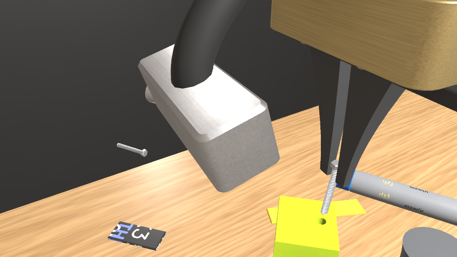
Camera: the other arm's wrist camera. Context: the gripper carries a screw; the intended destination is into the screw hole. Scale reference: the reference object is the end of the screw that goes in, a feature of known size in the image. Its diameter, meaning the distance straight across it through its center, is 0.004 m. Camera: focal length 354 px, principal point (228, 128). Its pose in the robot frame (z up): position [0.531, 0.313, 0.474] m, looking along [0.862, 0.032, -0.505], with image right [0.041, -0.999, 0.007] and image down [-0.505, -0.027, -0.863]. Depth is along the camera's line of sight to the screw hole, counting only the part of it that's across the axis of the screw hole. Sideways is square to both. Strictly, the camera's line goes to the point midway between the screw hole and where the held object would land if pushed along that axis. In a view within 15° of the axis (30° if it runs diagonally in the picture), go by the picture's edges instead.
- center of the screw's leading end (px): (323, 212)
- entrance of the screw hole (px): (321, 221)
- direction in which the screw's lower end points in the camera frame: [-0.10, 0.88, 0.46]
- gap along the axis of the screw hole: 9.4 mm
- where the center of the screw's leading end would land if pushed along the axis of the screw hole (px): (321, 225)
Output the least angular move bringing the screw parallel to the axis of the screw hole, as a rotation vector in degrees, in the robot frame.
[-5, -3, 0]
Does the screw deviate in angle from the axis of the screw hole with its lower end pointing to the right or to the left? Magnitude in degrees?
left, 4.1 degrees
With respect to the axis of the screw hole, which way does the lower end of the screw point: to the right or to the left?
left
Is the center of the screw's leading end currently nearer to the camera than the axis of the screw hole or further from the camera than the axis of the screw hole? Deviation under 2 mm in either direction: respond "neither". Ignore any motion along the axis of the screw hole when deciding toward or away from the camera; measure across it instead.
nearer
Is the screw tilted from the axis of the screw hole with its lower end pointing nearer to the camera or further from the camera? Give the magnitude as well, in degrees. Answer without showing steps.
nearer, 4.7 degrees
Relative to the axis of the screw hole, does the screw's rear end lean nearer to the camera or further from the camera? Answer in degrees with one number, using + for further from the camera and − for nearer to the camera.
4.7
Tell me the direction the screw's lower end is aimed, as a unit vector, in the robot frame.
[-0.06, 0.09, -0.99]
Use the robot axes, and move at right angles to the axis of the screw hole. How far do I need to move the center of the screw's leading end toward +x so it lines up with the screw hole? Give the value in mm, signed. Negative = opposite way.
3.2
